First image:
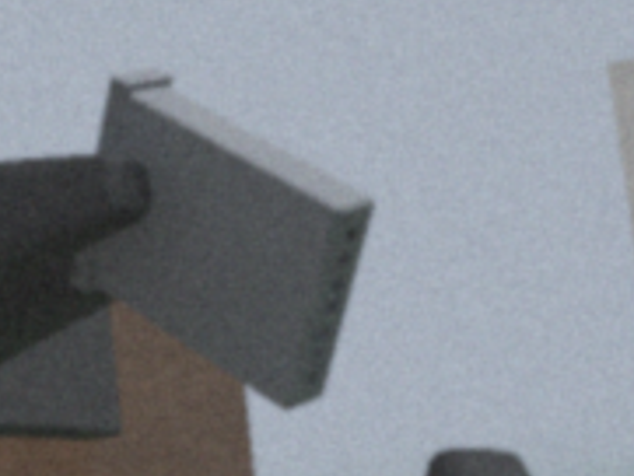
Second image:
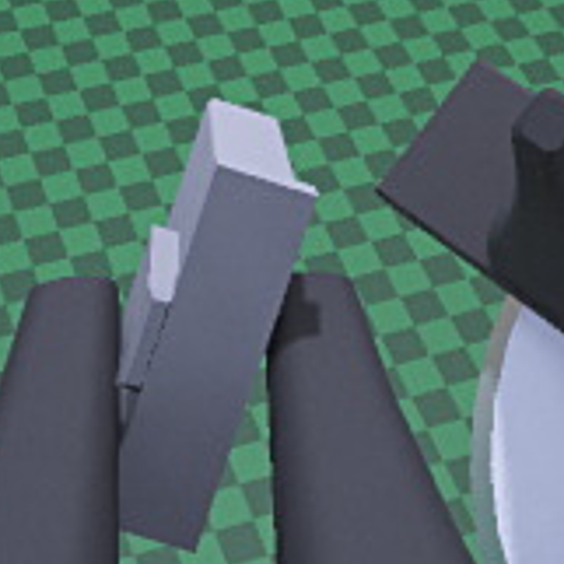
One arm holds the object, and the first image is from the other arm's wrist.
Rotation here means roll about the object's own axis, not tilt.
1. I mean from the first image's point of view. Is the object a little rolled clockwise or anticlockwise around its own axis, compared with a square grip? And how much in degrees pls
19° anticlockwise
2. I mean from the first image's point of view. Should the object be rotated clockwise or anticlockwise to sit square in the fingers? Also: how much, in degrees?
19° clockwise
